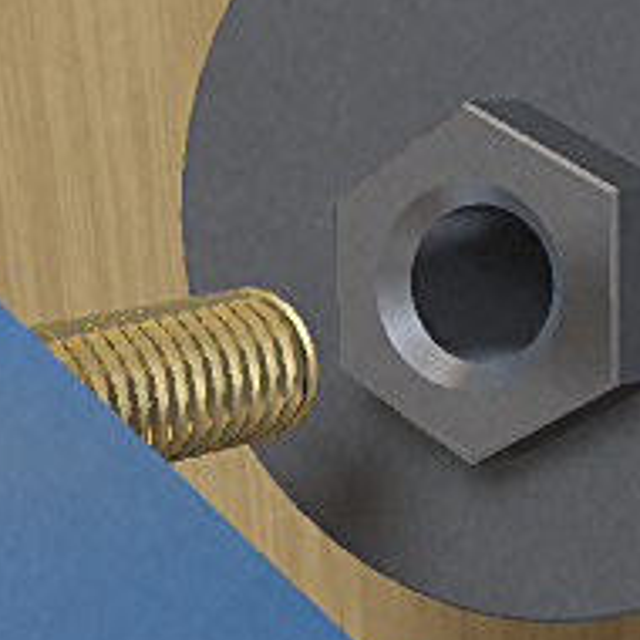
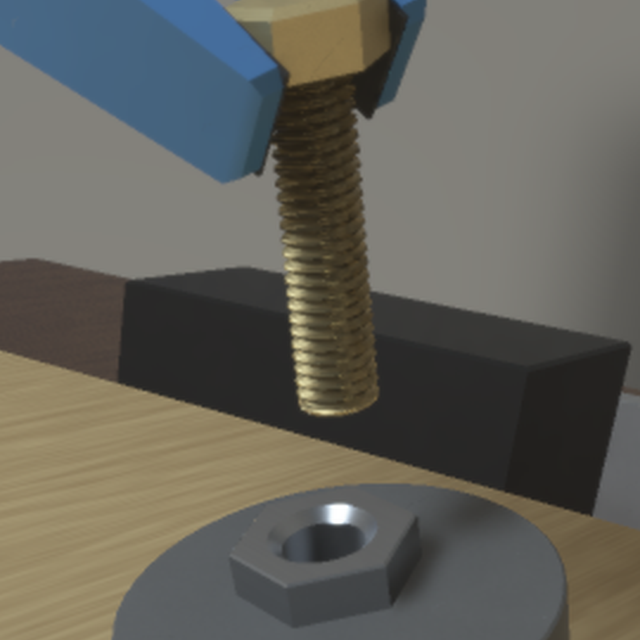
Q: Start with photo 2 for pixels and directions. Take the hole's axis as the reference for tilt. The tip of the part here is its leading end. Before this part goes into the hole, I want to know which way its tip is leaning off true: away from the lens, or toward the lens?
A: Toward the lens

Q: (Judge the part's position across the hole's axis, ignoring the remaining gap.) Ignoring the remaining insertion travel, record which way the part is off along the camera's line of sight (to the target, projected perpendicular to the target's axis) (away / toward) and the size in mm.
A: Away, 2.3 mm

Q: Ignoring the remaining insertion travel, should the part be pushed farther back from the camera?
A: No.

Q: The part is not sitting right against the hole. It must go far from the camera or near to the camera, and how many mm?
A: Near to the camera, by 2.3 mm.

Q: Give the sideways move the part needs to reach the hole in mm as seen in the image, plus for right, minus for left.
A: -5.4 mm

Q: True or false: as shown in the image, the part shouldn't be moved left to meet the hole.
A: False

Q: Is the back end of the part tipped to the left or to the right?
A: right
